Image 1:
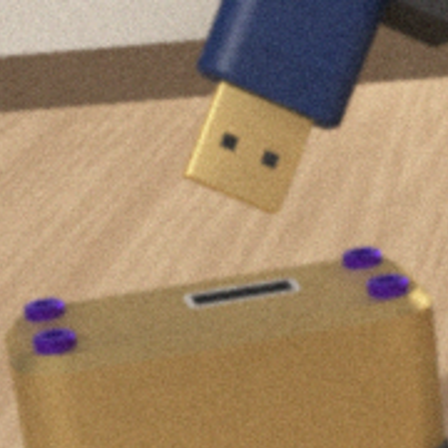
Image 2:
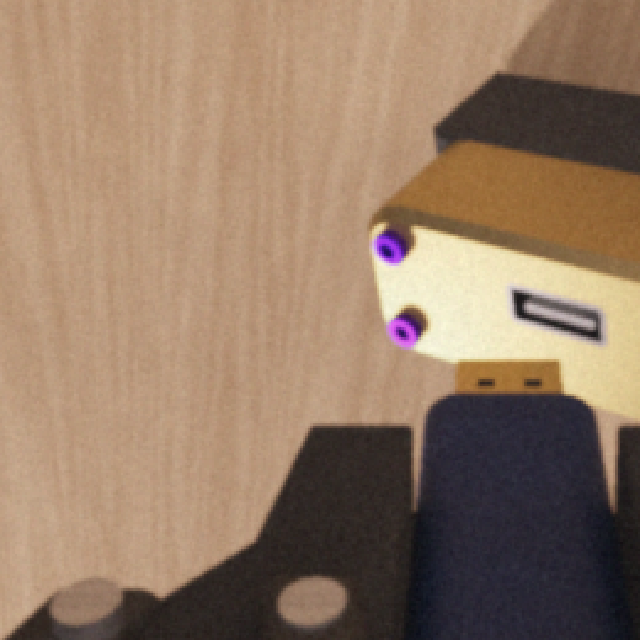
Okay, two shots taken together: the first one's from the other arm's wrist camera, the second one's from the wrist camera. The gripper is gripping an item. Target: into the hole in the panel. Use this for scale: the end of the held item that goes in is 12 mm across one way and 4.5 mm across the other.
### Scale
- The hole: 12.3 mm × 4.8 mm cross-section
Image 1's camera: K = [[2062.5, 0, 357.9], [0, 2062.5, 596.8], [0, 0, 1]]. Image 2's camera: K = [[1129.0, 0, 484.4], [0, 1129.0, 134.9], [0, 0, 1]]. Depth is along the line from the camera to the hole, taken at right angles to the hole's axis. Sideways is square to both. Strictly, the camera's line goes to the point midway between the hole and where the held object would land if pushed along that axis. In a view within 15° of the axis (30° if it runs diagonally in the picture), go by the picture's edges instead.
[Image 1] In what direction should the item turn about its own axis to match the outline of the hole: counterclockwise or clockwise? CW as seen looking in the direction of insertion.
Counterclockwise
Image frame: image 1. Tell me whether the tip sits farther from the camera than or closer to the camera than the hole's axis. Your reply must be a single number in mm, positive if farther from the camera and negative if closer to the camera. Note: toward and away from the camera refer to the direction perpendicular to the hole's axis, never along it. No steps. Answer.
0.0
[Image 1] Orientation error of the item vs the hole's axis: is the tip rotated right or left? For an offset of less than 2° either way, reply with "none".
Left
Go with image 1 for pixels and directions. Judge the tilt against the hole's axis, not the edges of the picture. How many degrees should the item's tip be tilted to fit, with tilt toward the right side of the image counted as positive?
29.0°
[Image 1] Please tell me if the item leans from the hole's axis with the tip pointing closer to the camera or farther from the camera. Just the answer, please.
Closer
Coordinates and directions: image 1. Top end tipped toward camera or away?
away
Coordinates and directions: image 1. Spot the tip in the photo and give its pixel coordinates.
(229, 196)
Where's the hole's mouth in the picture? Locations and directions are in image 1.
(242, 292)
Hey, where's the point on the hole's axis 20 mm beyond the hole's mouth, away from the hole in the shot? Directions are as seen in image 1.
(220, 130)
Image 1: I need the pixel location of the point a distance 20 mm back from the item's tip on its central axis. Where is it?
(290, 38)
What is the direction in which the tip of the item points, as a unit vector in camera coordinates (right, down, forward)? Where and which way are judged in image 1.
[-0.37, 0.92, 0.09]
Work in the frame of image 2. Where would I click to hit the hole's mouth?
(555, 314)
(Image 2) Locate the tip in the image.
(508, 375)
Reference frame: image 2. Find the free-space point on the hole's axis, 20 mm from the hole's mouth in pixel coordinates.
(473, 419)
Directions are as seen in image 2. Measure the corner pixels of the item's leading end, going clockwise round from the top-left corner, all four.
(456, 358), (560, 358), (559, 392), (456, 392)
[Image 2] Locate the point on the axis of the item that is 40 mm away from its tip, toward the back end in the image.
(517, 622)
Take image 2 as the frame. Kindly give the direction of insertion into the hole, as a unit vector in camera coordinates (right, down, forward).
[0.50, -0.47, 0.72]
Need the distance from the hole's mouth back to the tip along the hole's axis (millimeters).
12.1 mm
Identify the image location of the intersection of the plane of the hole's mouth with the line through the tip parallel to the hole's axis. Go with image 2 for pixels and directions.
(555, 314)
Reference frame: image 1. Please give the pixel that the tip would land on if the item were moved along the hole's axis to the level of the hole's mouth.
(242, 292)
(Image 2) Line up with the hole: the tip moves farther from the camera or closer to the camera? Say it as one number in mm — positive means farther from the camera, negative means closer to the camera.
0.0
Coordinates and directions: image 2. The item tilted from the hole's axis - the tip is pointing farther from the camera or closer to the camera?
Farther
